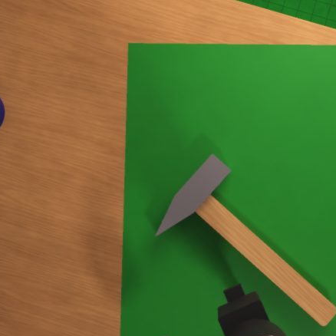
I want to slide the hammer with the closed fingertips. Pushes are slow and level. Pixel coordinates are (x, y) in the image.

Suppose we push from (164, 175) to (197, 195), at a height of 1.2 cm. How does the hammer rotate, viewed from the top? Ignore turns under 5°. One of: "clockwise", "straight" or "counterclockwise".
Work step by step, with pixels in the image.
In the image, it goes mostly right.
The center of mass is at (202, 198).
The push's line passes through the center of mass.
Pushing right, through the center of mass, slides it with almost no turn.
Answer: straight
